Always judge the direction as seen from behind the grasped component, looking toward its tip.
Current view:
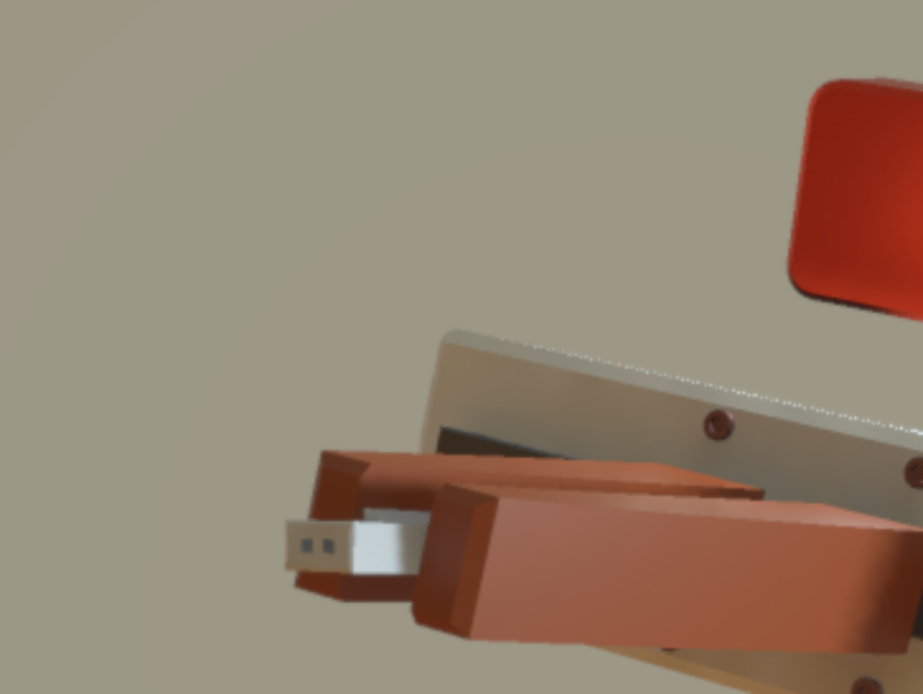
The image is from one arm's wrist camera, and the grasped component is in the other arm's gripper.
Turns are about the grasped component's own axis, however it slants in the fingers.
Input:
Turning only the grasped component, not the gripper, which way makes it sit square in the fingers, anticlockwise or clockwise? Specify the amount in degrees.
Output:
anticlockwise, 12°
